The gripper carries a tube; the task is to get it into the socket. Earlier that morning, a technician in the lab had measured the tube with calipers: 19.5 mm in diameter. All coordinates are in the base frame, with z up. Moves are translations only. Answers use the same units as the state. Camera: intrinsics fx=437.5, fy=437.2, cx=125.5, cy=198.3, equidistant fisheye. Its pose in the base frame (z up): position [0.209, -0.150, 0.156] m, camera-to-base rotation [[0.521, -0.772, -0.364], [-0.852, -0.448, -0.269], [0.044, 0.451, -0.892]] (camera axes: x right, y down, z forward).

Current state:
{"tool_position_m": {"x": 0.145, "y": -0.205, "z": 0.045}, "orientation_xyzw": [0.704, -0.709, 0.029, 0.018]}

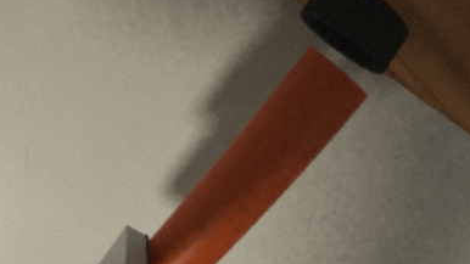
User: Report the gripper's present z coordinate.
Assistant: 0.045 m
